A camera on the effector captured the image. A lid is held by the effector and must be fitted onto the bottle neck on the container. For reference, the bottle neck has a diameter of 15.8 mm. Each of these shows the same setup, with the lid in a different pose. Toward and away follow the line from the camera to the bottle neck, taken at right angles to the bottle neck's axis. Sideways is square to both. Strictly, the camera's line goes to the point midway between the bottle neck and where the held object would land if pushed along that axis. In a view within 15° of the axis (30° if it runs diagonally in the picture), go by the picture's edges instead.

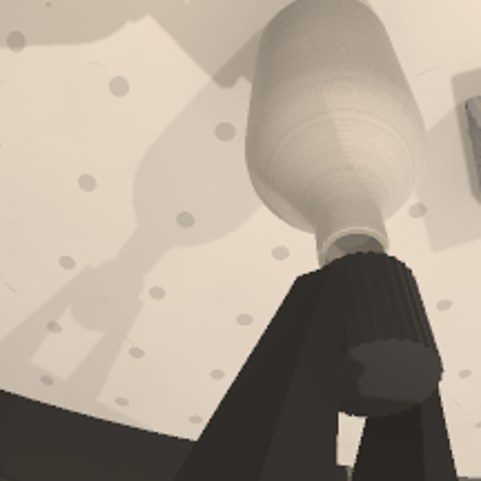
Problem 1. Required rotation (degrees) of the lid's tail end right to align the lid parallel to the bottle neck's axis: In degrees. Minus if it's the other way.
0

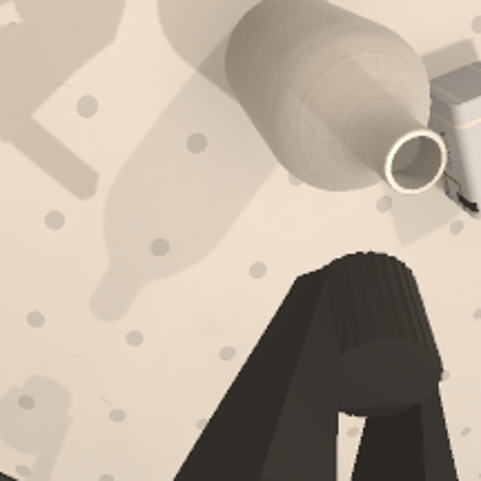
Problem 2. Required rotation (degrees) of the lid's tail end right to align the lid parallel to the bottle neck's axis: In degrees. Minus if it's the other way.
17
